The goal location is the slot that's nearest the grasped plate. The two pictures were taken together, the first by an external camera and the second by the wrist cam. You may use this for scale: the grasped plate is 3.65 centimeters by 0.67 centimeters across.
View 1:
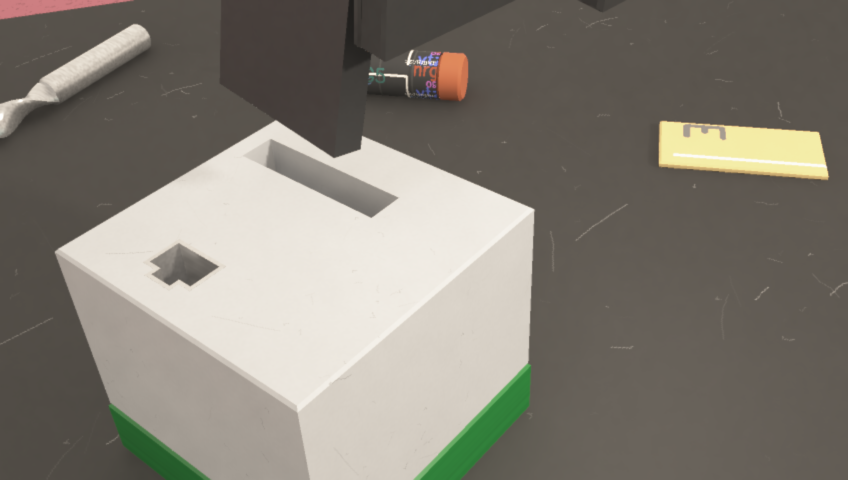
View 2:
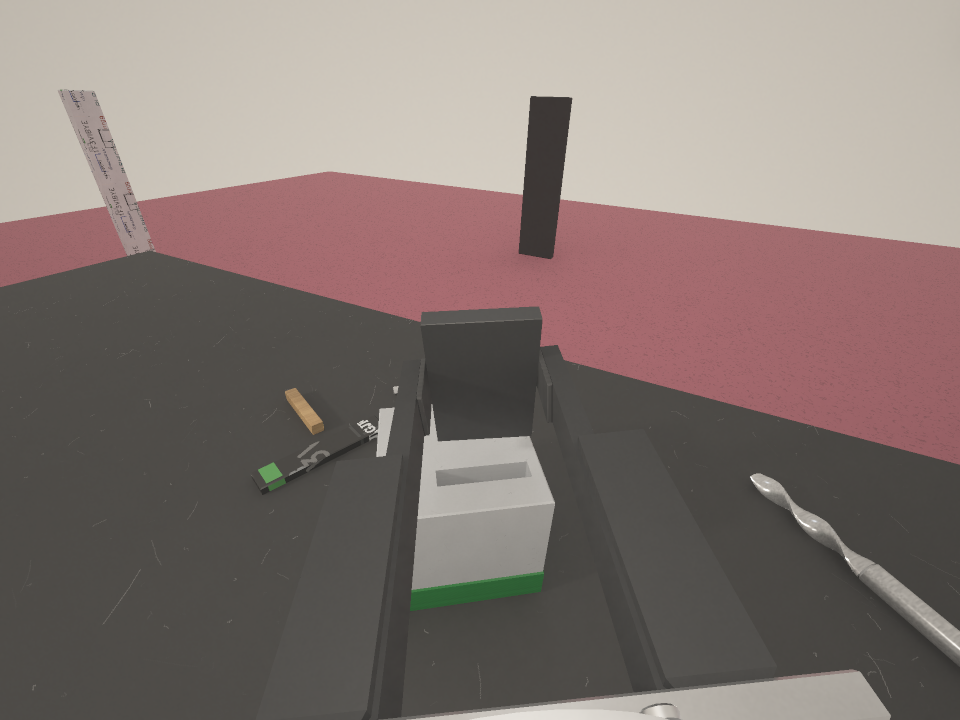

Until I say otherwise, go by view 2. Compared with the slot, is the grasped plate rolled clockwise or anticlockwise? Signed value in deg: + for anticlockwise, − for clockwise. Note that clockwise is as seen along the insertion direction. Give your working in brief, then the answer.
Across its tip, its midline runs from [438, 434] to [530, 429]
Matched to the slot, that would run from [438, 438] to [529, 425]
So it's rolled about 6° clockwise
Answer: -6
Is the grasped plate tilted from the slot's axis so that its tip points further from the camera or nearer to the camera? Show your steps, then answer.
Tip at [484, 432]
50 mm back along its center line: [481, 332]
If it were straight, that would be at [489, 317]
The difference has a component of 13.3 px nearer to the camera
At about 1.39 px/mm, that's 13.3 / 1.39 = 9.6 mm
Its tail end leans asin(9.6 / 50) = 11° that way, so its tip points further from the camera
Answer: further
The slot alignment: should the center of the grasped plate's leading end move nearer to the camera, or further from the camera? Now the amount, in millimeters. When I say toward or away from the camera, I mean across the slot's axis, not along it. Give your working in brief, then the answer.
View 2: tip at [484, 432], slot at [483, 473]
View 1: tip at [287, 115], slot at [317, 175]
Let g be the gap along the axis, d the offset away from view 2's camera, and s the offset to the right in view 2
s ≈ -0.5 mm
In view 2 it looks 15.8 mm out along the axis: 0.69 g + 0.72 d = 15.8
In view 1 it looks 12.6 mm out along the axis: 0.83 g - 0.28 d + 0.49 s = 12.6
Solving: g = 17.3 mm, d = 5.4 mm
Answer: nearer, 5.4 mm
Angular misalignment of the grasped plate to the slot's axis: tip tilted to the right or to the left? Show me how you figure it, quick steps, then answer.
Tip at [484, 432]
50 mm back along its center line: [481, 332]
If it were straight, that would be at [489, 317]
The difference has a component of 6.6 px to the left
At about 3.1 px/mm, that's 6.6 / 3.1 = 2.1 mm
Its tail end leans asin(2.1 / 50) = 2° that way, so its tip points to the right
Answer: right
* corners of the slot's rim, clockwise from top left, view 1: [242, 155], [270, 138], [399, 197], [371, 218]
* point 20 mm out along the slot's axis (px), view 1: [306, 93]
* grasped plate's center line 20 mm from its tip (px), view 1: [293, 19]
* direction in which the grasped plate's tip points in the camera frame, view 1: [-0.13, 0.83, 0.55]
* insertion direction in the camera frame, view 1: [0.04, 0.78, 0.62]
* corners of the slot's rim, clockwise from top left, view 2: [435, 470], [526, 461], [532, 476], [437, 486]
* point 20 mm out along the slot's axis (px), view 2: [485, 436]
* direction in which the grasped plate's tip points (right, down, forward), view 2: [0.02, 0.73, 0.68]
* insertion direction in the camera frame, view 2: [-0.03, 0.85, 0.53]
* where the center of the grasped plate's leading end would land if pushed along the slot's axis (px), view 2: [482, 463]
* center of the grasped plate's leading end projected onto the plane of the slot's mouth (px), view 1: [298, 186]
